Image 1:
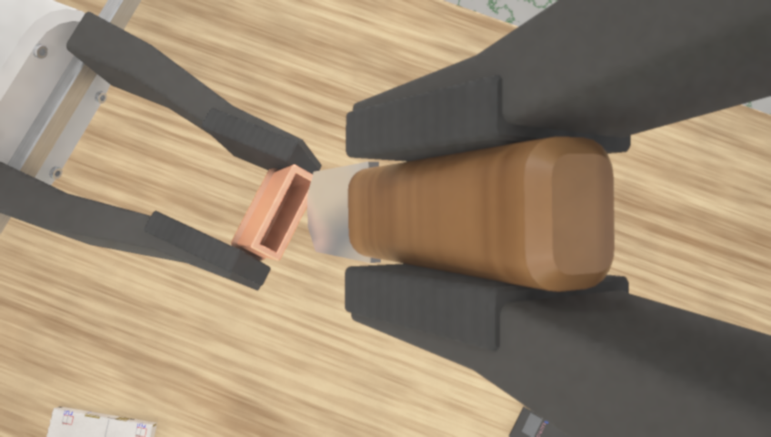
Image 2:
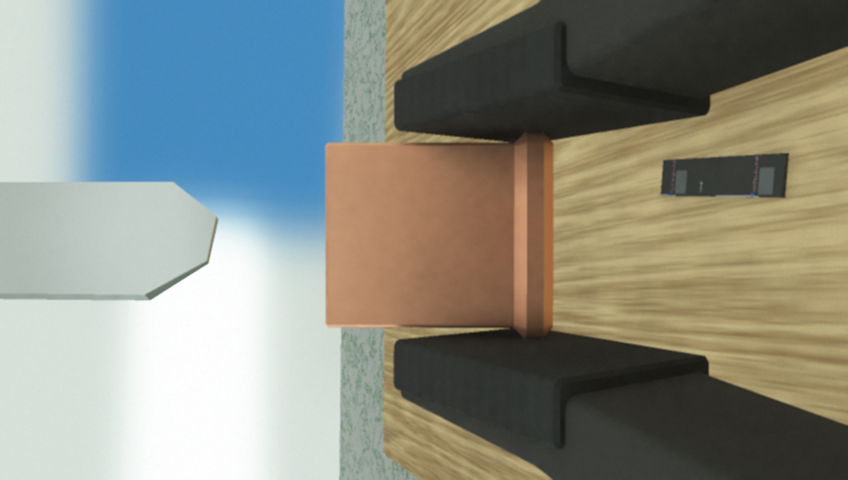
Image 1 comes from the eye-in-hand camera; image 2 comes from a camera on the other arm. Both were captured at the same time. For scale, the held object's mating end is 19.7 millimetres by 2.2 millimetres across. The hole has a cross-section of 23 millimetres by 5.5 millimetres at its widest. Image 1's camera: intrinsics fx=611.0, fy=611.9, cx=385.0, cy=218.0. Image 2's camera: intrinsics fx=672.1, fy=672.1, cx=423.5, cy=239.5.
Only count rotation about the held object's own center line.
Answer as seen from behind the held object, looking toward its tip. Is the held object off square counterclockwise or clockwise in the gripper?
counterclockwise

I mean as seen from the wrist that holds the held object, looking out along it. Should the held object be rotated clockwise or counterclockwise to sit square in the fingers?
clockwise
